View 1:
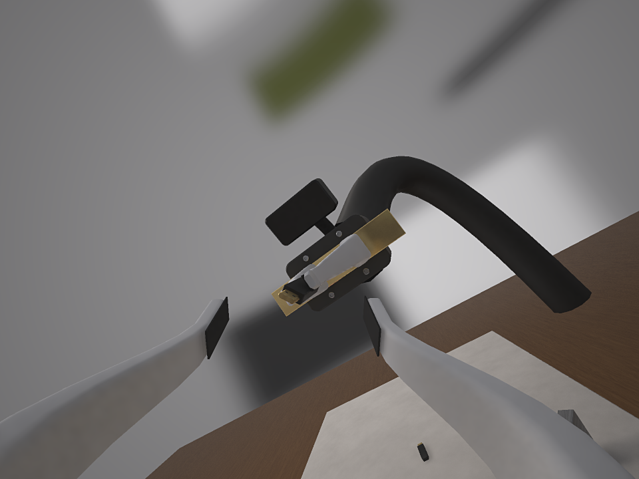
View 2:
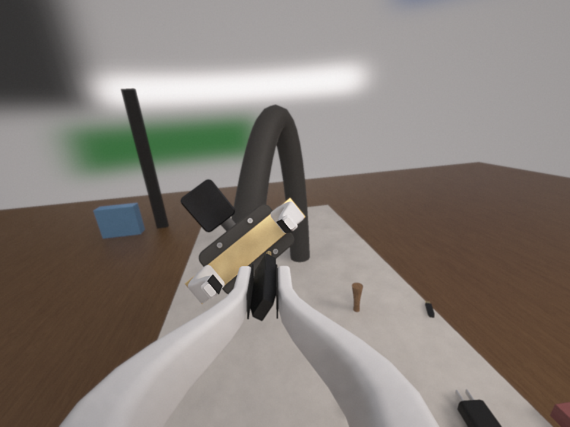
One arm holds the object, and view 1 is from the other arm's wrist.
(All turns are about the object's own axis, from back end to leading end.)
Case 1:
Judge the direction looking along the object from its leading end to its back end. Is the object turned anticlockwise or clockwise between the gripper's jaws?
Anticlockwise
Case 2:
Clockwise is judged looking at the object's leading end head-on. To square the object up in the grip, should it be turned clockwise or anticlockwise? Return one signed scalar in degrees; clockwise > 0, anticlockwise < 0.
30
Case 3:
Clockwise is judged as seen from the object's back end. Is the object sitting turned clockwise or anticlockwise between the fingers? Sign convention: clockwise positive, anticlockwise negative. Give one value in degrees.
30
